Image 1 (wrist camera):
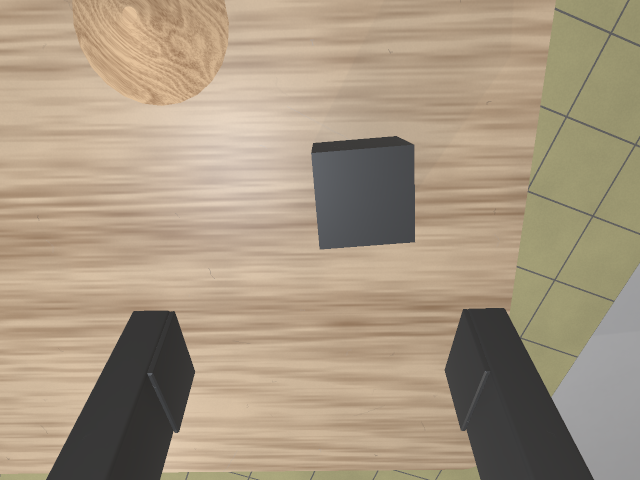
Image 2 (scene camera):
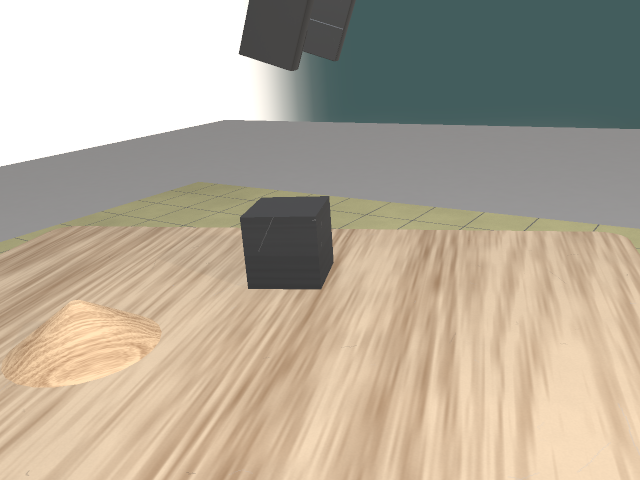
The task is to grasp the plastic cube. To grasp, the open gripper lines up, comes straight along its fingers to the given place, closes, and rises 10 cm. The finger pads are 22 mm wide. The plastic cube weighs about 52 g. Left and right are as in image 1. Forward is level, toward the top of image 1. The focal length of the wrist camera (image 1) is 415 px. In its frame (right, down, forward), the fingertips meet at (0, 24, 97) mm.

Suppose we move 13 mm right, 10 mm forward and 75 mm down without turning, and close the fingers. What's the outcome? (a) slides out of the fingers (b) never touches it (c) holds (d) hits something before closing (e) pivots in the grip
c

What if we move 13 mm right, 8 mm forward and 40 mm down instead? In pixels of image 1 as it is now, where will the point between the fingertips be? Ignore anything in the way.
(361, 249)

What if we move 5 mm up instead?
(319, 354)
